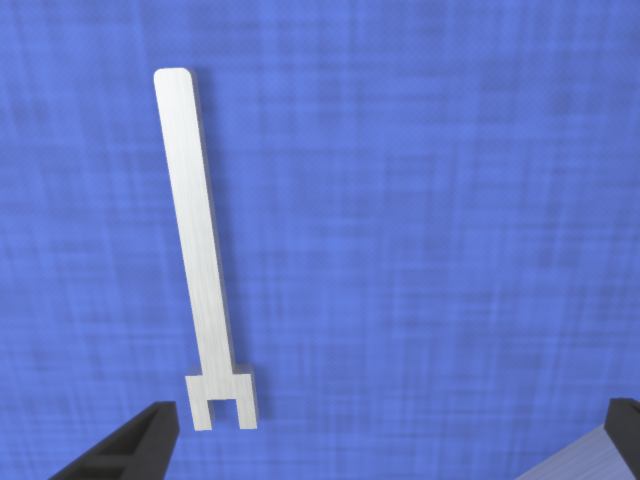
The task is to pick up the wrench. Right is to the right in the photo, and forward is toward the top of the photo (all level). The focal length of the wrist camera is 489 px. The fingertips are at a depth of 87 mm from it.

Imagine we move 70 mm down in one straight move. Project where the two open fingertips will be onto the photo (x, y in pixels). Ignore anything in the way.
[242, 260] and [486, 256]

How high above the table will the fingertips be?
56 mm

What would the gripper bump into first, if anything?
Nothing

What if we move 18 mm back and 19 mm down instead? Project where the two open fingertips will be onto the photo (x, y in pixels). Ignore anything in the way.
[209, 421] and [546, 418]
